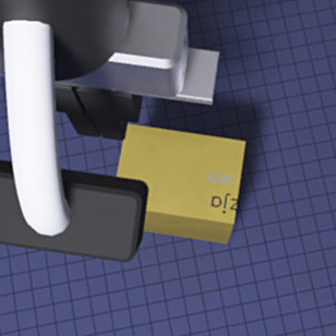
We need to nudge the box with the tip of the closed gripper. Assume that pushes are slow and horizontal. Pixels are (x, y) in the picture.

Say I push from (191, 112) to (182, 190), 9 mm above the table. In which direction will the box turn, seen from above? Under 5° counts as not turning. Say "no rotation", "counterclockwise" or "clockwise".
no rotation

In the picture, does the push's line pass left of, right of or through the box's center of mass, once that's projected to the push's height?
Through it
